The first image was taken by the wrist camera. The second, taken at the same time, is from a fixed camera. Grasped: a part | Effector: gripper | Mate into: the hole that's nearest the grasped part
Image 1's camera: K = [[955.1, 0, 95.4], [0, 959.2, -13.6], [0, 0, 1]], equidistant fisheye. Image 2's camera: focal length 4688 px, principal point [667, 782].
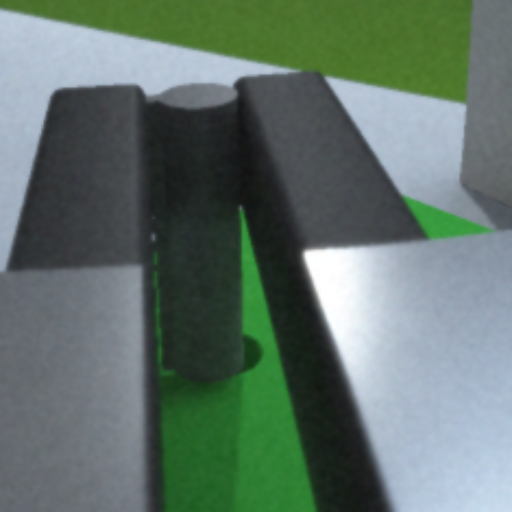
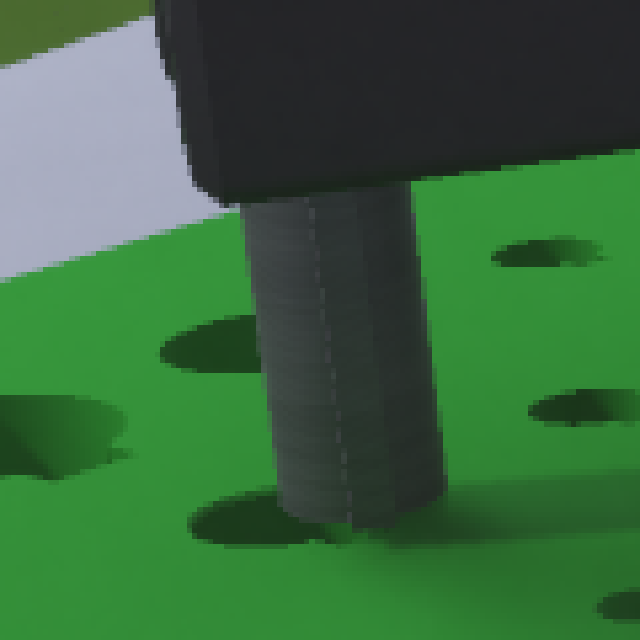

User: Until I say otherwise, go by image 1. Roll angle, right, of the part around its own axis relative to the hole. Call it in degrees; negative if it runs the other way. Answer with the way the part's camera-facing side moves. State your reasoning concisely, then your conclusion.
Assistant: Across its bottom, its midline runs from [167, 365] to [249, 359]
Matched to the hole, that would run from [176, 378] to [239, 347]
So it's rolled about 36° left
Answer: -36
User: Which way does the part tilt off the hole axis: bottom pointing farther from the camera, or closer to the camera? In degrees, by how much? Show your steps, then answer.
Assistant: Bottom at [208, 362]
30 mm back along its center line: [201, 177]
If it were straight, that would be at [209, 179]
The difference has a component of 1.7 px farther from the camera
At about 3.06 px/mm, that's 1.7 / 3.06 = 0.6 mm
Its tail end leans asin(0.6 / 30) = 1° that way, so its bottom points closer to the camera
Answer: 1 degree closer
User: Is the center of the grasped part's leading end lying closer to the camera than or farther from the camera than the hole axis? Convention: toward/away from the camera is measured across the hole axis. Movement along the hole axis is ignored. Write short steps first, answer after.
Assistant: Image 1: bottom at [208, 362], hole at [222, 352]
Image 2: bottom at [364, 493], hole at [286, 514]
Let g be the gap along the axis, d the offset away from image 1's camera, and s the offset to the right in image 1
s ≈ -2.1 mm
In image 1 it looks -1.6 mm out along the axis: 0.82 g + 0.57 d = -1.6
In image 2 it looks 4.9 mm across the axis (right is positive): -1.0 d + 0.04 s = 4.9
Solving: g = 1.5 mm, d = -5.0 mm
Answer: closer
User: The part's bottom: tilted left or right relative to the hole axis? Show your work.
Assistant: Bottom at [208, 362]
30 mm back along its center line: [201, 177]
If it were straight, that would be at [209, 179]
The difference has a component of 8.2 px left
At about 7.43 px/mm, that's 8.2 / 7.43 = 1.1 mm
Its tail end leans asin(1.1 / 30) = 2° that way, so its bottom points right
Answer: right
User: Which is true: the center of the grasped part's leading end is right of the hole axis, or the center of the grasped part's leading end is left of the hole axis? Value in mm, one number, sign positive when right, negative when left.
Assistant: -2.1
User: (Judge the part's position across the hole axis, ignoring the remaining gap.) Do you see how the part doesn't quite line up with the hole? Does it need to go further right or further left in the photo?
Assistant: It needs to go further right.
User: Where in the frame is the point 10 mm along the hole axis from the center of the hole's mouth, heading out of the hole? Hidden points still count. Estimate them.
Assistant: [223, 297]
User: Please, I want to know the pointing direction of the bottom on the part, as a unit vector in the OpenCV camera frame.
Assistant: [0.08, 0.98, 0.20]
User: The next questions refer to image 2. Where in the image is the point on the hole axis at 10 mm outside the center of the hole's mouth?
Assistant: [268, 359]
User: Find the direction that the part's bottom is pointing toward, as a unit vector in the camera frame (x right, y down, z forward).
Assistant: [0.10, 0.91, 0.39]
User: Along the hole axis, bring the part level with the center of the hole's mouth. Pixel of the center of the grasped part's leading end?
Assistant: [367, 516]
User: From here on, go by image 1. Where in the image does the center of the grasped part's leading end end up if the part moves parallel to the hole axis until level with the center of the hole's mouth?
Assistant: [208, 371]
